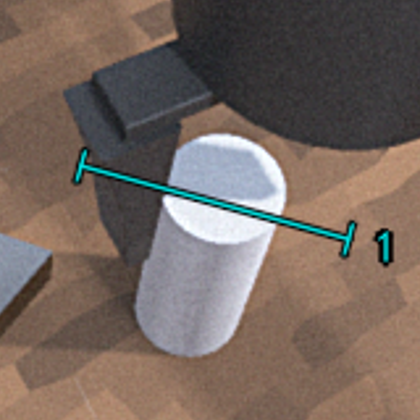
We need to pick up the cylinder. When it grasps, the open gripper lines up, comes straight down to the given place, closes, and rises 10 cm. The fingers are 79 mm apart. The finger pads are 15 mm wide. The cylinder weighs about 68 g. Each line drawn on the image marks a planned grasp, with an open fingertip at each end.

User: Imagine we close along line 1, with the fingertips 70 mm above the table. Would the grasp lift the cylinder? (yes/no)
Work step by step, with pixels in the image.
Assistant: Open fingertips: [81, 165] and [348, 239]
Way in: clear.
The fingers overlap it by 11 mm from their tips.
Width at the pads: 33 mm
Once gripped, the pads press on it head-on.
Weight: about 68 g
Center of mass: [203, 253], 1 mm horizontally from the middle of where it's gripped
The pads can hold that.
Answer: yes
